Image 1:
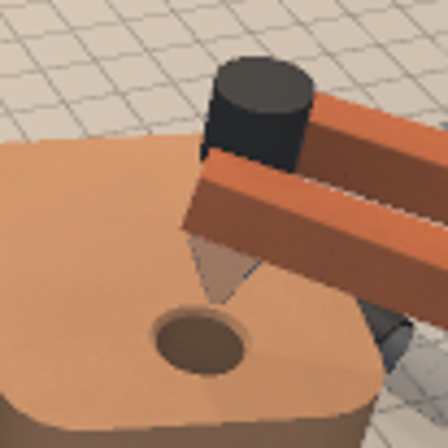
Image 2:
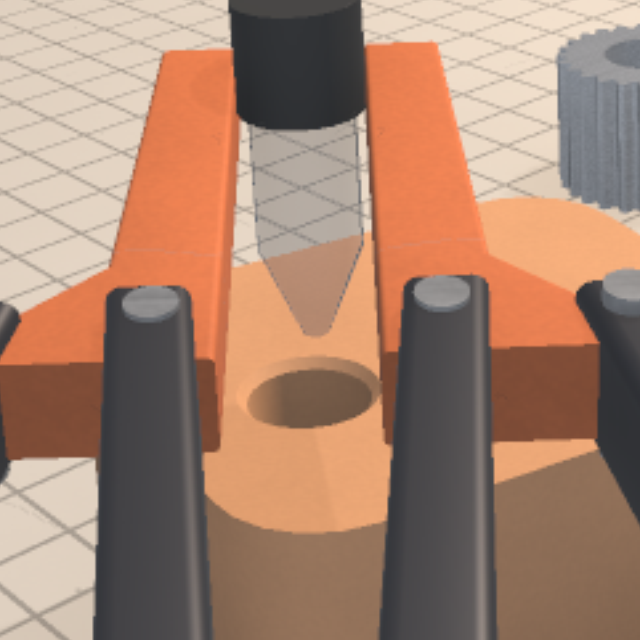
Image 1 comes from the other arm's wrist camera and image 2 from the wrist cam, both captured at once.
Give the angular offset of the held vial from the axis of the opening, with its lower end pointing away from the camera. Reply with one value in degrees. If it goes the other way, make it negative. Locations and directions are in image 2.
0
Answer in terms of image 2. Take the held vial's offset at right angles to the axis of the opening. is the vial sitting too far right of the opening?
yes
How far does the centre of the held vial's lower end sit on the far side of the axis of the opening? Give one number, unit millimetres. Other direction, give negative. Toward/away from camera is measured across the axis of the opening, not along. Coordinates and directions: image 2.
-0.7
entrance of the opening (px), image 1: [201, 340]
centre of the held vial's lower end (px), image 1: [216, 298]
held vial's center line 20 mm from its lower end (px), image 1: [240, 190]
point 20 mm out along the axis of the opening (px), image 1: [224, 236]
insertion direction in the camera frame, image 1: [-0.03, 0.69, 0.72]
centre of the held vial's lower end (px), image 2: [316, 330]
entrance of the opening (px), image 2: [309, 391]
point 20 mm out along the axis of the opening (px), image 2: [297, 220]
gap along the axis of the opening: 7.5 mm
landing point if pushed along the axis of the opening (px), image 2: [320, 393]
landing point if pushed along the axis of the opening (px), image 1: [207, 336]
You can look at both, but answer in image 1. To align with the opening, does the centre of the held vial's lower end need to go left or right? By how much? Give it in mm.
left, 0.8 mm
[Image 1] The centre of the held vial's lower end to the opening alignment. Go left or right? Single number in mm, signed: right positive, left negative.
-0.8
